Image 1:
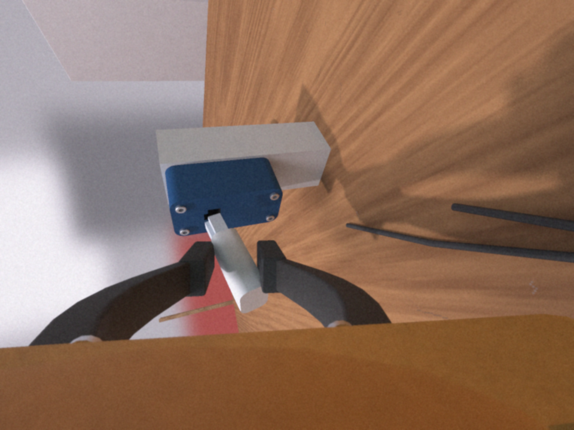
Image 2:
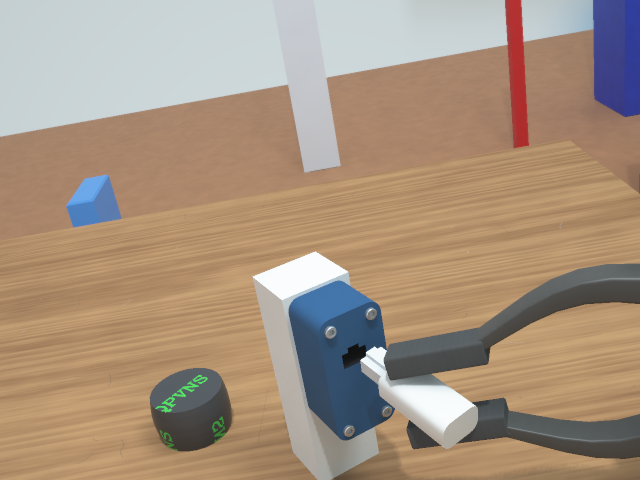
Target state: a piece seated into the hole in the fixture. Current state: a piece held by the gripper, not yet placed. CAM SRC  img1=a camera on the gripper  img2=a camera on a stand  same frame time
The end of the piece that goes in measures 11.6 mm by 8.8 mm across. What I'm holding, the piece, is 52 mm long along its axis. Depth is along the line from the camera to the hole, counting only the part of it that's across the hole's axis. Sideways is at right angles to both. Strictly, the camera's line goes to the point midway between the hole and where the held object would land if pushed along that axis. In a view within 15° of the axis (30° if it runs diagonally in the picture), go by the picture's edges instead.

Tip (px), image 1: (215, 221)
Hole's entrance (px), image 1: (214, 215)
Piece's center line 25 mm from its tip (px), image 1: (232, 255)
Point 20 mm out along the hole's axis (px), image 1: (221, 244)
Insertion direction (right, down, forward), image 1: [-0.32, -0.77, 0.56]
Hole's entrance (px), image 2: (354, 356)
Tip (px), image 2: (370, 358)
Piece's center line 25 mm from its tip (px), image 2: (411, 389)
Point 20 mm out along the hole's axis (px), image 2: (380, 377)
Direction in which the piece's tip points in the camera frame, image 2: [-0.60, -0.39, 0.70]
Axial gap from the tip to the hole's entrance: 7.3 mm
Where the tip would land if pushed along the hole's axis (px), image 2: (361, 351)
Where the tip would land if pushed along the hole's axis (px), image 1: (212, 211)

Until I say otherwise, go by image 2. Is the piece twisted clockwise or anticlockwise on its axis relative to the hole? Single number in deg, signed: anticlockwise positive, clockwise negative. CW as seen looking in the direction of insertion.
+3

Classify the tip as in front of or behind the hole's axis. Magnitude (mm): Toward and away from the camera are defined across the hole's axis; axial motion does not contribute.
1.4 mm behind

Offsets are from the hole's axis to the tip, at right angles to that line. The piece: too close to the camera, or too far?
Too far

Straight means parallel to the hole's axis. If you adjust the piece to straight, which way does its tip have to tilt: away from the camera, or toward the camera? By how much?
Away from the camera, 11 degrees
